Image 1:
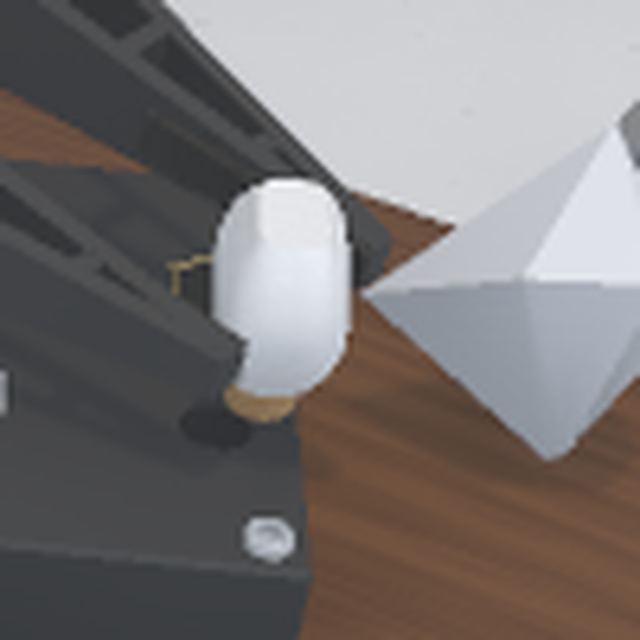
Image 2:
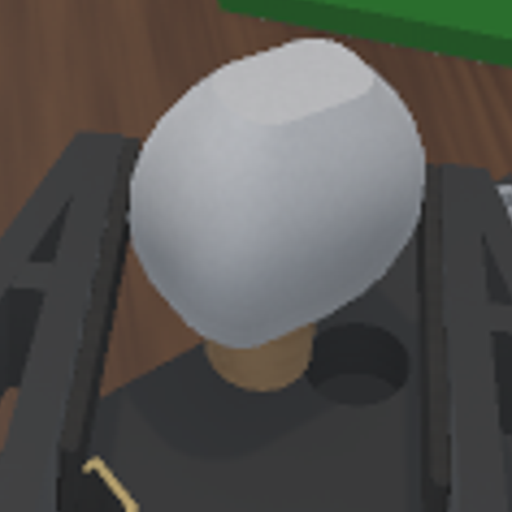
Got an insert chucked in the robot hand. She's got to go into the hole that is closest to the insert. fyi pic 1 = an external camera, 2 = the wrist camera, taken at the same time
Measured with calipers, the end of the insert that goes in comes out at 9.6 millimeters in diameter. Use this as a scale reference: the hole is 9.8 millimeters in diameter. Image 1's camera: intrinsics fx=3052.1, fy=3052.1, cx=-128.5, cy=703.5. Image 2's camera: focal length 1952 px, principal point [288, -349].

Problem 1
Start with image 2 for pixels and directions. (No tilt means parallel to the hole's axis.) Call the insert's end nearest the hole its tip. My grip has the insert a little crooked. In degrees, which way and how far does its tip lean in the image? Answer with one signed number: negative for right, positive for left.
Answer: 7°

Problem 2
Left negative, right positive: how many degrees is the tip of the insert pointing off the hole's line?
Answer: -7°

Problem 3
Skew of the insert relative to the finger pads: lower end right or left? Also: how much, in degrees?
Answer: left, 2°

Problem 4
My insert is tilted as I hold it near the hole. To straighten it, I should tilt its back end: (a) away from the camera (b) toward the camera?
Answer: b

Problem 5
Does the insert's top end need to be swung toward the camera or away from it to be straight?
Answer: The top end needs to be swung toward the camera.

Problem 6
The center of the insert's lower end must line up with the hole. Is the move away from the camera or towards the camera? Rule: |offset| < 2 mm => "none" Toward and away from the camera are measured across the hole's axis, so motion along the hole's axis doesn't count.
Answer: none
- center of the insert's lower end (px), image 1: [259, 397]
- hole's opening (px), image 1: [216, 427]
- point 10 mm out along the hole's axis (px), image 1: [228, 364]
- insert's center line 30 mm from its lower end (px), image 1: [294, 220]
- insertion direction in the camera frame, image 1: [-0.09, 0.75, 0.66]
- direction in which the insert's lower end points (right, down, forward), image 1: [-0.05, 0.67, 0.74]
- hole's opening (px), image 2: [356, 363]
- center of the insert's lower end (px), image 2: [257, 352]
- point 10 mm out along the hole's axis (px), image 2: [357, 282]
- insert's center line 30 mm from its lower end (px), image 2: [292, 88]
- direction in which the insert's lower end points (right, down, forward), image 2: [-0.10, 0.91, 0.41]
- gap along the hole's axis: 1 mm
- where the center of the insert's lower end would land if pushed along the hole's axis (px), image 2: [257, 357]
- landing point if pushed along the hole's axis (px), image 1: [258, 401]
